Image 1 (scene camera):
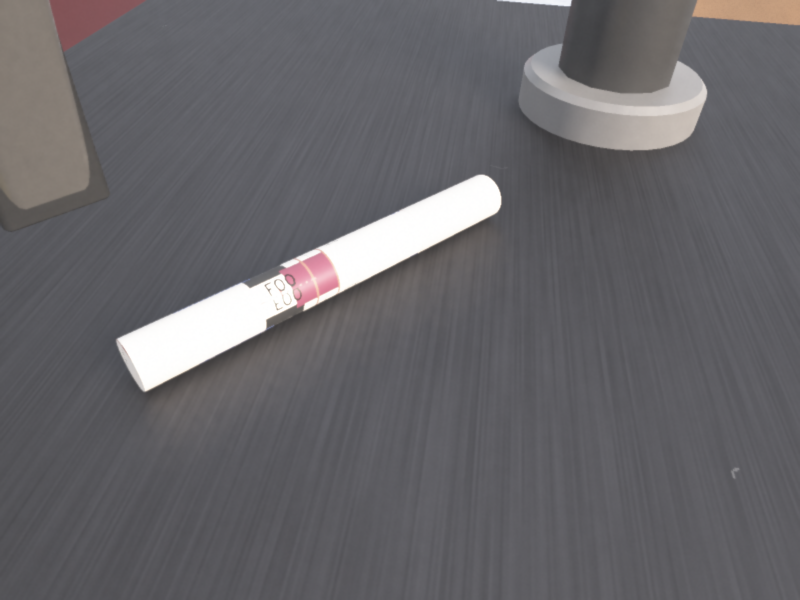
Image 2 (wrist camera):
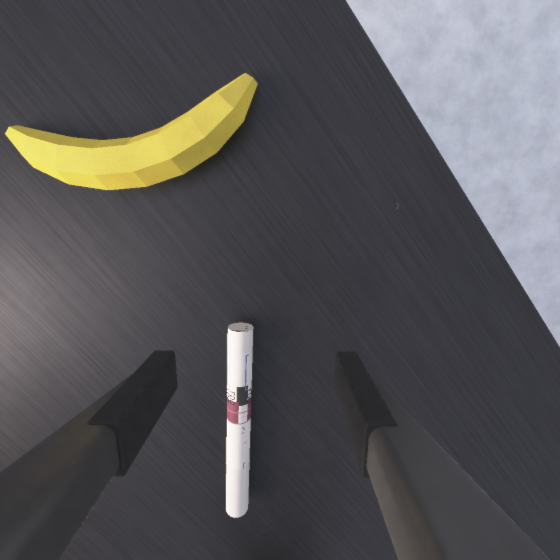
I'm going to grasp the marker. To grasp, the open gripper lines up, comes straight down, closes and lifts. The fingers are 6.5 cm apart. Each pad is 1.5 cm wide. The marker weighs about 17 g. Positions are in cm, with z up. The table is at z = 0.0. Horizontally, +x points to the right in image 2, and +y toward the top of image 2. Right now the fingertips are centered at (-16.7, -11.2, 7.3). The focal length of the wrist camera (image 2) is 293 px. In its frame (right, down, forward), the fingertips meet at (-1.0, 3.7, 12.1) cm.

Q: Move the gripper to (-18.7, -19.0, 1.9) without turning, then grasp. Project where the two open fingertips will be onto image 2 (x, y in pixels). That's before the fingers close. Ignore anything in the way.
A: (183, 436) and (284, 436)

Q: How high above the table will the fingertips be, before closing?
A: 1.9 cm

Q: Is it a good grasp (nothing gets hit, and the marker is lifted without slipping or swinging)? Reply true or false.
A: false
